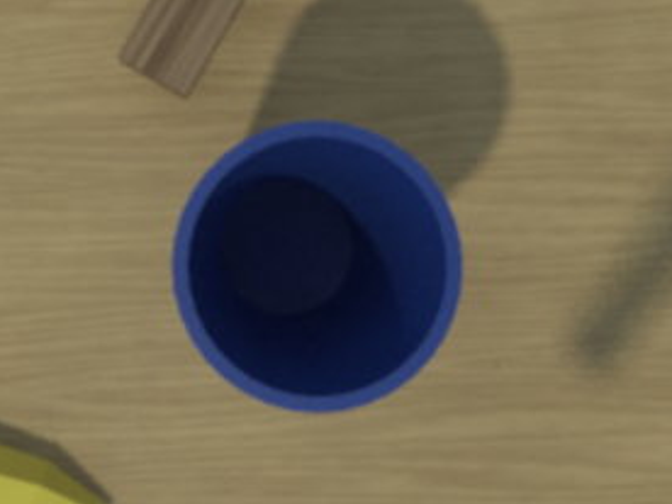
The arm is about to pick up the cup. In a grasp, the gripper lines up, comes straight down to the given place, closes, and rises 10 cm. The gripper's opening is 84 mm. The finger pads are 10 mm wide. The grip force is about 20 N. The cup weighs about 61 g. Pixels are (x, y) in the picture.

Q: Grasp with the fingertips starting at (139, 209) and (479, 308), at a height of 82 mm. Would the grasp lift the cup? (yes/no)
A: yes
